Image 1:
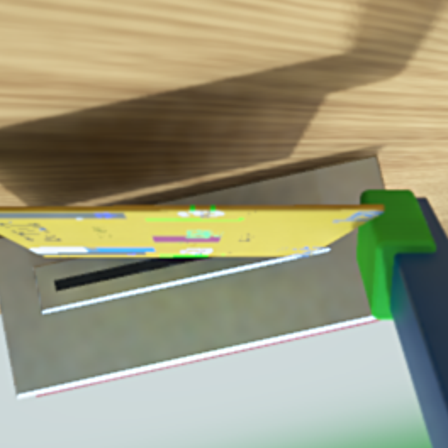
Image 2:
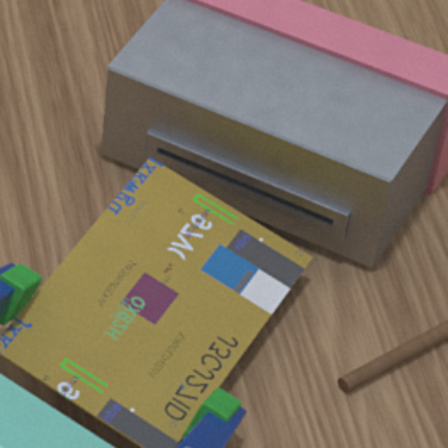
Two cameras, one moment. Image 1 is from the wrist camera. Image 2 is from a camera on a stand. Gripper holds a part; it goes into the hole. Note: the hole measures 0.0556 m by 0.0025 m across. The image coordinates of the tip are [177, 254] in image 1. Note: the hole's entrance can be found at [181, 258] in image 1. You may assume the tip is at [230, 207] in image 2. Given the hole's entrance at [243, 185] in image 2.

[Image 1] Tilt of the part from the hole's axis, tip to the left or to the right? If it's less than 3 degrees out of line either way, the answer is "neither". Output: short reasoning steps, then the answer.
Tip at [177, 254]
50 mm back along its center line: [174, 233]
If it were straight, that would be at [171, 234]
The difference has a component of 3.3 px to the right
At about 6.25 px/mm, that's 3.3 / 6.25 = 0.5 mm
Its back end leans asin(0.5 / 50) = 1° that way, so its tip points to the left
Final answer: neither
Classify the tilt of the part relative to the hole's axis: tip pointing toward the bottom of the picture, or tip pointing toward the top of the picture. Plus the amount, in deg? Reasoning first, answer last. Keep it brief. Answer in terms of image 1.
Tip at [177, 254]
50 mm back along its center line: [174, 233]
If it were straight, that would be at [171, 234]
The difference has a component of 0.8 px toward the top of the picture
At about 6.22 px/mm, that's 0.8 / 6.22 = 0.1 mm
Its back end leans asin(0.1 / 50) = 0° that way
Final answer: 0 degrees
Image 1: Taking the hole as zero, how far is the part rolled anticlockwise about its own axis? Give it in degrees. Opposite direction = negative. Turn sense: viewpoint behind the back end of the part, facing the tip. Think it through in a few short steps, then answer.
Across its tip, its midline runs from [53, 255] to [301, 253]
Matched to the hole, that would run from [55, 281] to [298, 228]
So it's rolled about 12° clockwise
Final answer: -12
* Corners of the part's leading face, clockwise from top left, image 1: [53, 252], [301, 251], [301, 255], [52, 257]
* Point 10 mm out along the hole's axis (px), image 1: [180, 255]
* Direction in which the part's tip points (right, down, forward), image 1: [0.00, 0.16, 0.99]
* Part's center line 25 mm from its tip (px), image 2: [188, 261]
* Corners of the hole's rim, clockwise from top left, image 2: [157, 146], [333, 219], [332, 226], [156, 152]
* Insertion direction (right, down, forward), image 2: [0.56, -0.62, 0.55]
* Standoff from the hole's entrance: 9.3 mm
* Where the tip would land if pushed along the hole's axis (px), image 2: [245, 187]
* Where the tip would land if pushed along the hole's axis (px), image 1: [178, 257]
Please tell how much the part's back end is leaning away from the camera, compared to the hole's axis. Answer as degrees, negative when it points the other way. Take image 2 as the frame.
0
